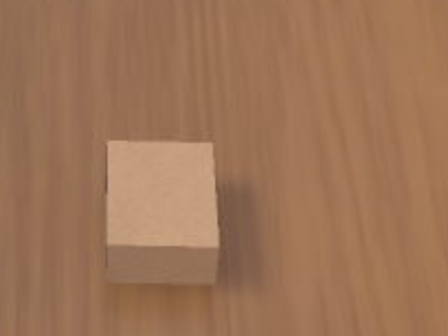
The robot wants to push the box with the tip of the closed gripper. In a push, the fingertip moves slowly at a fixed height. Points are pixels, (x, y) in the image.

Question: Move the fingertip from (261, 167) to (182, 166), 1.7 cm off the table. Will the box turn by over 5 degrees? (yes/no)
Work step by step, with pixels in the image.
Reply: In the image, it goes mostly left.
The center of mass is at (160, 211). Projected to the push's height, it's at (160, 203).
The push's line passes above the center of mass.
Pushing left, above the center of mass, turns it counterclockwise.
Answer: yes
